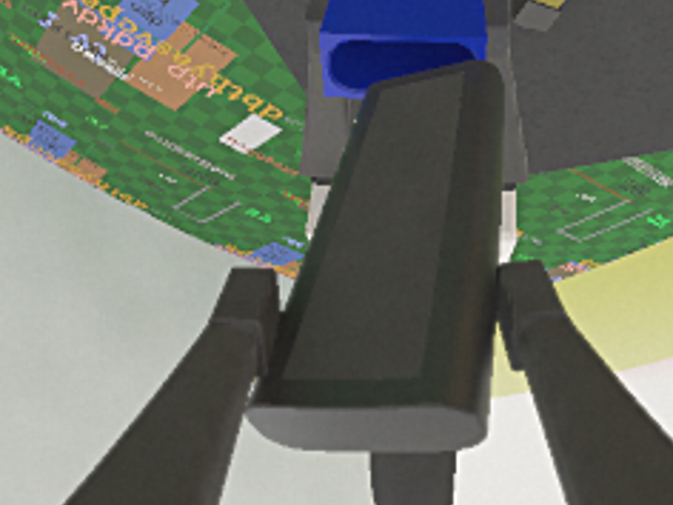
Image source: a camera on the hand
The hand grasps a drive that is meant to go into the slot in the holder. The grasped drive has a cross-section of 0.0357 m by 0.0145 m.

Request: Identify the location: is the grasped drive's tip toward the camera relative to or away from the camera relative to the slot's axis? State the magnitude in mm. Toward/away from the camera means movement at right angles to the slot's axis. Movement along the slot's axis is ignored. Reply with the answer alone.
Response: away, 4.9 mm
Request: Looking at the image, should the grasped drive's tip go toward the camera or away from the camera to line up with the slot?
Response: toward
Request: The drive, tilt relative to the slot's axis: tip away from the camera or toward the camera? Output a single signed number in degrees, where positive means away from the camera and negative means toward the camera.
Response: +5
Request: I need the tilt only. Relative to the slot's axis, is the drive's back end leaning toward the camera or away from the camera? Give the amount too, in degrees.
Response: toward, 5°
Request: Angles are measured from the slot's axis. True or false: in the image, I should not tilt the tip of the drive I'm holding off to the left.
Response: False
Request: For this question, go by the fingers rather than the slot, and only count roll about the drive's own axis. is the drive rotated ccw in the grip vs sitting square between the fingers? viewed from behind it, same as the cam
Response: yes
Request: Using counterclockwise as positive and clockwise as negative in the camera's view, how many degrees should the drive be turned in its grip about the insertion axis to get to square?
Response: -19°
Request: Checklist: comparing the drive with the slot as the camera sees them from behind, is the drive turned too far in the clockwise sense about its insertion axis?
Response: No
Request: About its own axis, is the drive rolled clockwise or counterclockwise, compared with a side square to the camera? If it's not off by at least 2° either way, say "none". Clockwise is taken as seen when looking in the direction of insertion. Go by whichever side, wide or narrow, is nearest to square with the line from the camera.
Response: counterclockwise
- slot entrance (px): (402,68)
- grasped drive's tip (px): (433,94)
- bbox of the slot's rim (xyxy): [330, 42, 475, 94]
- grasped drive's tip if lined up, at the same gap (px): (401,76)
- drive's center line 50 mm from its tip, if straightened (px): (427,252)
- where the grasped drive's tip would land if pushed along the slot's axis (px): (434,86)
